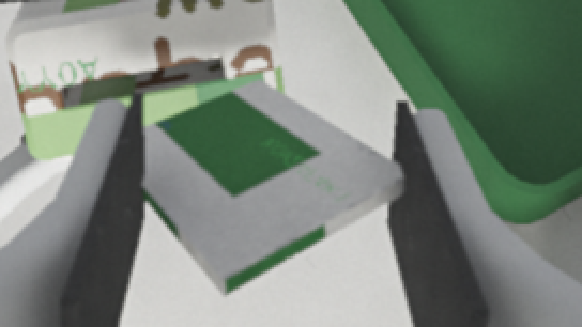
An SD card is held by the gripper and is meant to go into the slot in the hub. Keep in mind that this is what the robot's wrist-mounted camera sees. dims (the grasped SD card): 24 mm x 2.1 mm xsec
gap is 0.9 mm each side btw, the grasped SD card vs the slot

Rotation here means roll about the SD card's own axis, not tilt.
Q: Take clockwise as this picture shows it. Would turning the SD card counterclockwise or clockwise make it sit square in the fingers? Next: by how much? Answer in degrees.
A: 11 deg clockwise
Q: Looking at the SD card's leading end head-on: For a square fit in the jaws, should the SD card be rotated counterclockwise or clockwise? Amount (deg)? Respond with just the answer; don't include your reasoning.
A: 11 deg counterclockwise
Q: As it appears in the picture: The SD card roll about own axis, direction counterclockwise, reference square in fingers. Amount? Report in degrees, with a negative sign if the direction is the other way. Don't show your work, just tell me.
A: 11
